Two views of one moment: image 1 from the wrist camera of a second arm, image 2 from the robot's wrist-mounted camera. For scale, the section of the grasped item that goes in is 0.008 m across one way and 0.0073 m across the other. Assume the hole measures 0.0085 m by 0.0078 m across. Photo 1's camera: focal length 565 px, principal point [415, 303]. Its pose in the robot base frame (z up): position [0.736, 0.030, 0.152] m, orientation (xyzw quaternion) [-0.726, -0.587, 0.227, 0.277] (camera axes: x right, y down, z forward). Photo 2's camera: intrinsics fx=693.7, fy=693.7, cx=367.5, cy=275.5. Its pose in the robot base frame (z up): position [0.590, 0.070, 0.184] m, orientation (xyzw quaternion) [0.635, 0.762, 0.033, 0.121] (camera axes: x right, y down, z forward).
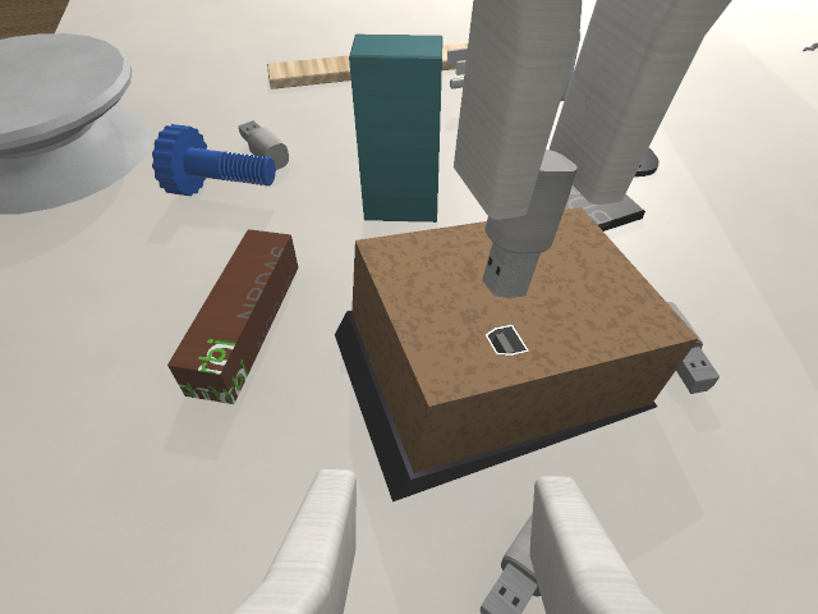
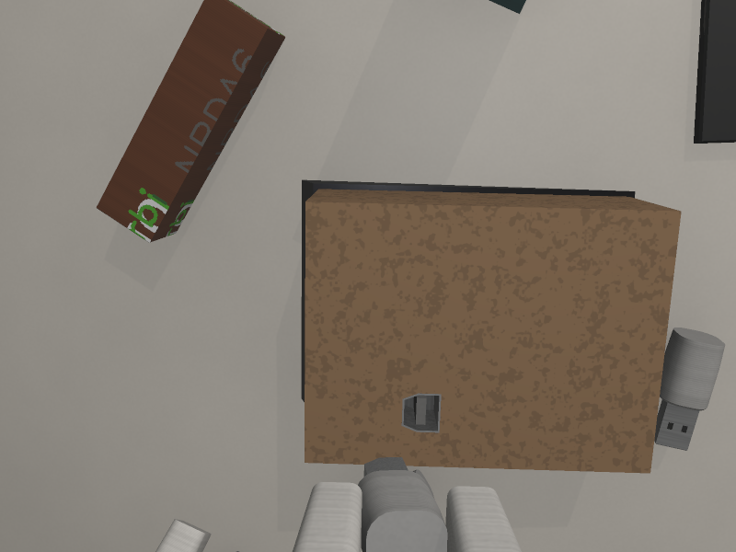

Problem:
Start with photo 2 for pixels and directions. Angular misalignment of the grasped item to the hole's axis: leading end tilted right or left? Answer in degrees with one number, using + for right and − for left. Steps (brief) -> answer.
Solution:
Leading end at [382, 477]
20 mm back along its center line: [398, 521]
If it were straight, that would be at [382, 537]
The difference has a component of 16.3 px right
At about 6.1 px/mm, that's 16.3 / 6.1 = 2.7 mm
Its back end leans asin(2.7 / 20) = 8° that way, so its leading end points left
Answer: -8
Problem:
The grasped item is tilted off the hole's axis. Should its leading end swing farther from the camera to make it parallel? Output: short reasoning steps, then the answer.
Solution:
If it were straight, the grasped item would be seen about 28° from end-on
It's seen about 21° from end-on
Its back end leans 28 - 21 = 7° closer to the camera, so its leading end points farther from the camera
Answer: No
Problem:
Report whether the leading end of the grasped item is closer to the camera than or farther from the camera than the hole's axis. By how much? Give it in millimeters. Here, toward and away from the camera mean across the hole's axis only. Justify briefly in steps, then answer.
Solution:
Photo 2: leading end at [382, 477], hole at [421, 412]
Photo 1: leading end at [502, 287], hole at [505, 341]
Let g be the gap along the axis, d the offset away from photo 2's camera, and s the offset to the right in photo 2
s ≈ -8.9 mm
In photo 2 it looks 11.1 mm out along the axis: 0.4 g + 0.92 d + 0.06 s = 11.1
In photo 1 it looks 10.7 mm out along the axis: 0.69 g - 0.5 d + 0.53 s = 10.7
Solving: g = 24.0 mm, d = 2.2 mm
Answer: 2.2 mm farther
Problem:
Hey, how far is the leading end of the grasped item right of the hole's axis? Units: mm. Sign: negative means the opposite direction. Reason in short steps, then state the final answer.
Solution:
Leading end at [382, 477], hole at [421, 412]
Gap along the axis ≈ 24.1 mm
Pushed straight in, it lands at [382, 424]
Its miss has a component of 39.4 px left
Scale that way ≈ 4.43 px/mm
Offset = 39.4 / 4.43 = 8.9 mm
Answer: -8.9
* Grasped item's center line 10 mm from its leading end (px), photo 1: [514, 247]
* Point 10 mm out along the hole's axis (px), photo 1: [514, 314]
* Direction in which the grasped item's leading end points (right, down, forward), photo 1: [-0.17, 0.80, 0.57]
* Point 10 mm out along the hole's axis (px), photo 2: [423, 431]
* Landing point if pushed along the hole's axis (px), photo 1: [480, 357]
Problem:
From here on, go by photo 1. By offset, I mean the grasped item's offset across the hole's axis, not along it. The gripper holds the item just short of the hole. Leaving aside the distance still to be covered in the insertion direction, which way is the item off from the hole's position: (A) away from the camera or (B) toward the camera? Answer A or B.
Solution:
B
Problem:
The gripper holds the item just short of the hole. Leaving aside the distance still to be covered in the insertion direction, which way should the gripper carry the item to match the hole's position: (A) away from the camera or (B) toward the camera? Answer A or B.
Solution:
A
